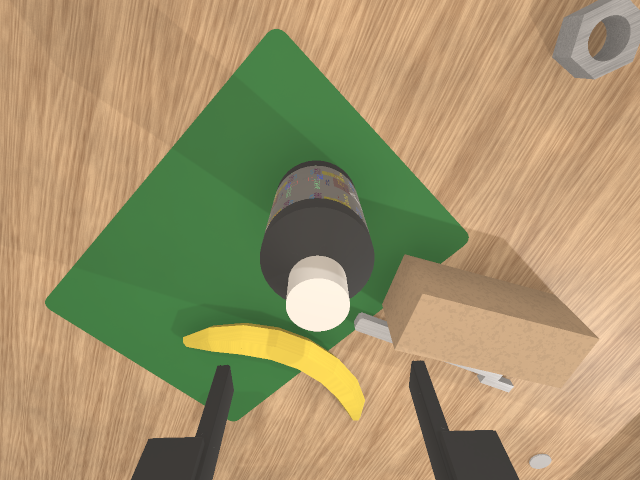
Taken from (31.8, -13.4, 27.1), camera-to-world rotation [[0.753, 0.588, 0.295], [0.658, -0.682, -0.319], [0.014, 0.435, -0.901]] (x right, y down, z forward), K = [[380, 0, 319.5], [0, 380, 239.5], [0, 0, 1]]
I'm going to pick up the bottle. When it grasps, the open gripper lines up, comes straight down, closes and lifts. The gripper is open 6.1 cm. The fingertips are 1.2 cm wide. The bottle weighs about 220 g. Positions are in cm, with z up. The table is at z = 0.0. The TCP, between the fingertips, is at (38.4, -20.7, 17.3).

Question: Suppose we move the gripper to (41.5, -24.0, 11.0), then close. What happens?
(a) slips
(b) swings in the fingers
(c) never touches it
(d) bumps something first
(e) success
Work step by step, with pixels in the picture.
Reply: Open fingertips: (266, 349) and (378, 346)
Their height above the table: 11.0 cm
Way in: clear.
Between the pads: nothing. They close 2.3 cm to the side of it.
Answer: c

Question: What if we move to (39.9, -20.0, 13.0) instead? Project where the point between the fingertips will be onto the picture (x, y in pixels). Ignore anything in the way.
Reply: (355, 308)

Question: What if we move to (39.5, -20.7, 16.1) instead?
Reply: (341, 363)

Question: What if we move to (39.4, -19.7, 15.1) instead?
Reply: (354, 329)

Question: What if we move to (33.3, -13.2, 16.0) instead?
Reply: (362, 92)
